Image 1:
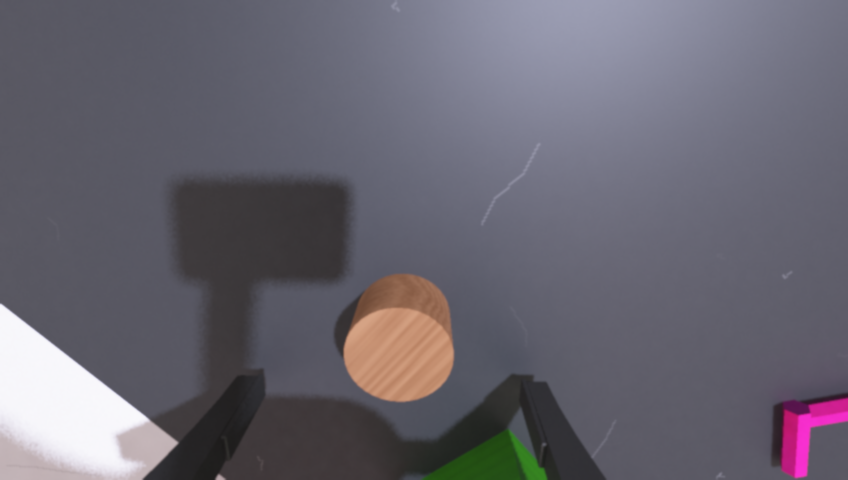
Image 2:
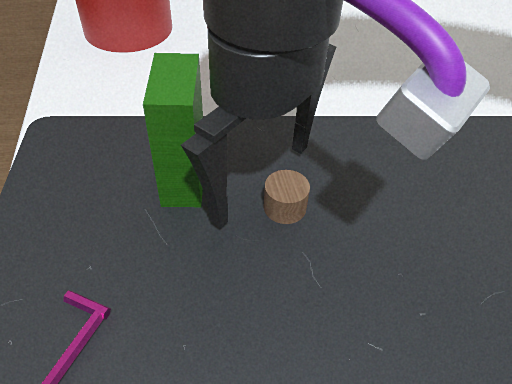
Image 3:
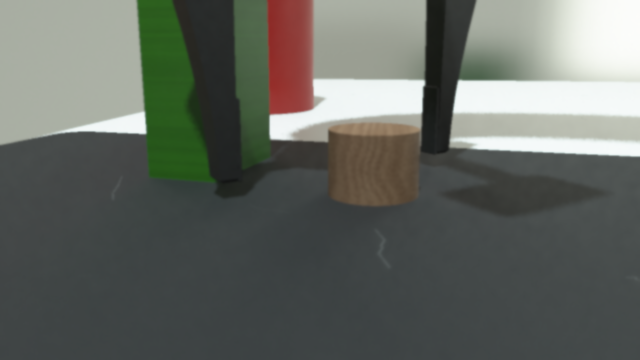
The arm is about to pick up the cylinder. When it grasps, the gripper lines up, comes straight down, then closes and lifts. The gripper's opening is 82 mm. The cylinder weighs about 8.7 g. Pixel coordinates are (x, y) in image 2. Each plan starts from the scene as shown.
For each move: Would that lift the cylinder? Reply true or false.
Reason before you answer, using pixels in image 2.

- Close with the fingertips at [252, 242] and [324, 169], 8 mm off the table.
Way in: clear.
The fingers overlap it by 13 mm from their tips.
Width at the pads: 28 mm
Once gripped, the pads press on it about 5° from head-on.
Weight: about 8.7 g
Center of mass: [286, 196], 5 mm horizontally from the middle of where it's gripped
The pads can hold that.
Answer: true

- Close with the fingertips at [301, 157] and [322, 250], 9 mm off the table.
Way in: clear.
The fingers overlap it by 12 mm from their tips.
They only catch its edge, so the first finger pushes it aside.
Answer: false
